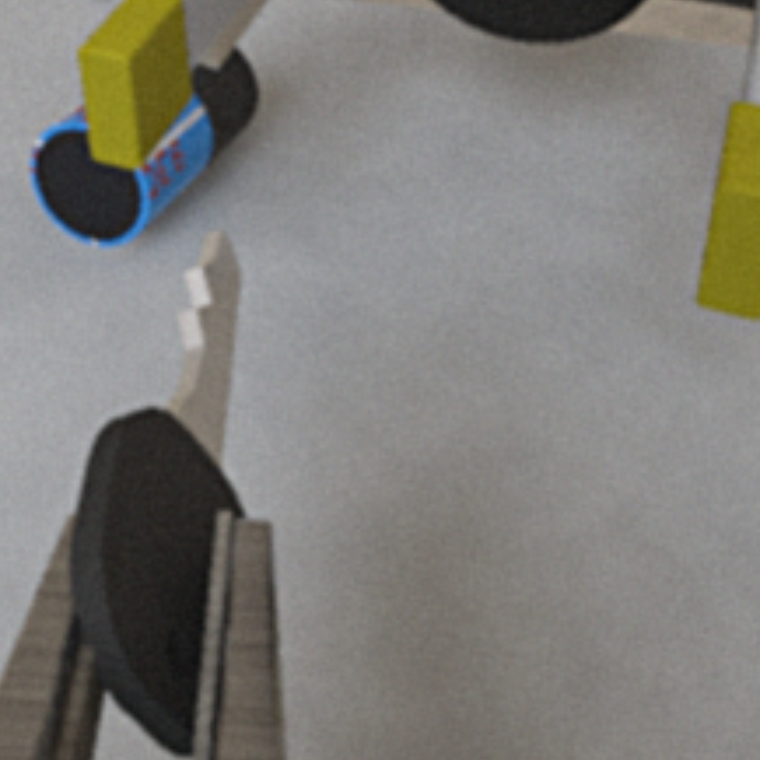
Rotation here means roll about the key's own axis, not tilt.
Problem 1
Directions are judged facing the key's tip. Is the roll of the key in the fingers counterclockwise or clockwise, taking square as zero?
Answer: Clockwise
